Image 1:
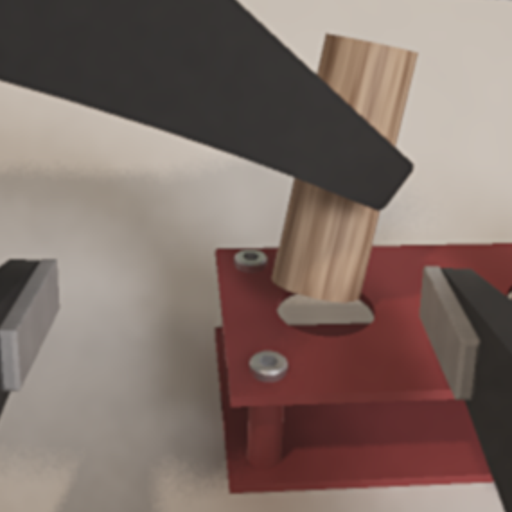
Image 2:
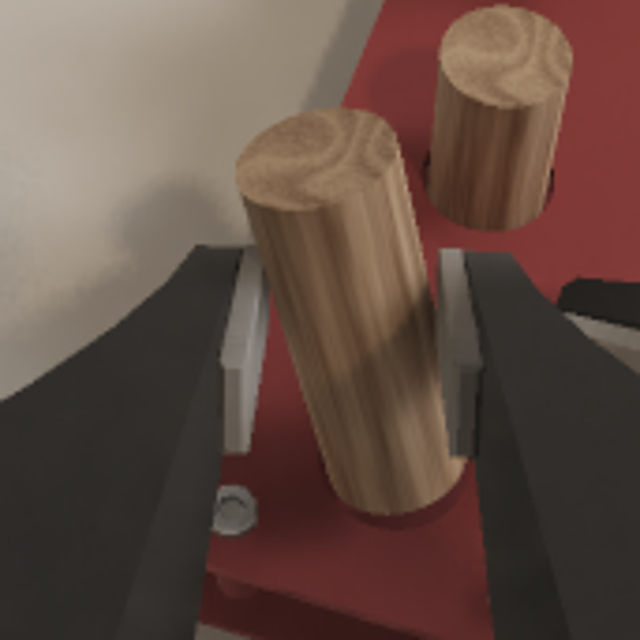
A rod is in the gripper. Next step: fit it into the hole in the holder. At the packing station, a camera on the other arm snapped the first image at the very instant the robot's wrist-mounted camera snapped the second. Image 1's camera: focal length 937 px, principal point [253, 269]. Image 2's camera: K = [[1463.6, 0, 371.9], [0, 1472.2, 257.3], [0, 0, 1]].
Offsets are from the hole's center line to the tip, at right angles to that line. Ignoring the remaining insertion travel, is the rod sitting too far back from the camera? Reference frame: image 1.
No.
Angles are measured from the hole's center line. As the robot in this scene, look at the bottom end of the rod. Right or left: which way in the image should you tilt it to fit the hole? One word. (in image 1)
right
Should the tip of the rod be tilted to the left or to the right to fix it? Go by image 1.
The tip should be tilted to the right.
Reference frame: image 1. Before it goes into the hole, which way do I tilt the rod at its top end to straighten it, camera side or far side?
Camera side
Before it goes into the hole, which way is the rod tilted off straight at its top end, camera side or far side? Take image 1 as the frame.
Far side
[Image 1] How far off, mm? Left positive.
2 mm
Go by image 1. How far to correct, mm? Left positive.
-2 mm
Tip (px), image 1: [315, 287]
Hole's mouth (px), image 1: [326, 308]
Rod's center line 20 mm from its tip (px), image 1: [345, 156]
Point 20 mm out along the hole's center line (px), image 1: [335, 190]
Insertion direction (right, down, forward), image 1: [-0.03, 0.85, 0.52]
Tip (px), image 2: [397, 459]
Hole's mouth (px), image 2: [395, 459]
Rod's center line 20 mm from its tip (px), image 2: [355, 305]
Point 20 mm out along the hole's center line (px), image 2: [403, 358]
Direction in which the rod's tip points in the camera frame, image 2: [0.19, 0.75, 0.63]
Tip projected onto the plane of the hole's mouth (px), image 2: [395, 478]
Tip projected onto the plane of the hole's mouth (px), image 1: [313, 310]
